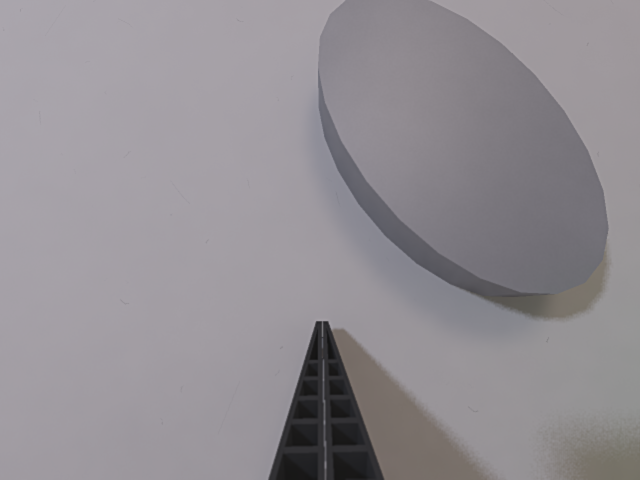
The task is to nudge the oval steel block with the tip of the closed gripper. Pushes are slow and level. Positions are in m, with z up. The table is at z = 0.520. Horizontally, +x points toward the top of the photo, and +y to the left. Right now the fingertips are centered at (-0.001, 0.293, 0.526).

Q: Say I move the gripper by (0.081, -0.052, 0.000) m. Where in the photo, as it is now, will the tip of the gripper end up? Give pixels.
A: (431, 159)

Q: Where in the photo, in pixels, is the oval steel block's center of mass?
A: (441, 143)

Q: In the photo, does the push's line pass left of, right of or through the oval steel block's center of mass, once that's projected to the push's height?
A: Through it

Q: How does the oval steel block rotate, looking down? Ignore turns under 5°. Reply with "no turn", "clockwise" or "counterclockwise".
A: no turn

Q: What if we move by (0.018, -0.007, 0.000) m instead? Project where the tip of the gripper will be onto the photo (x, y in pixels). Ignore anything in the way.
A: (338, 292)

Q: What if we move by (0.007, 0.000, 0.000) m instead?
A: (322, 320)

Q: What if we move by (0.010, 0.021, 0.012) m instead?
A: (268, 311)

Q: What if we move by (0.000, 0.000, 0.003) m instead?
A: (322, 337)

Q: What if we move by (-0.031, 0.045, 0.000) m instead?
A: (209, 417)
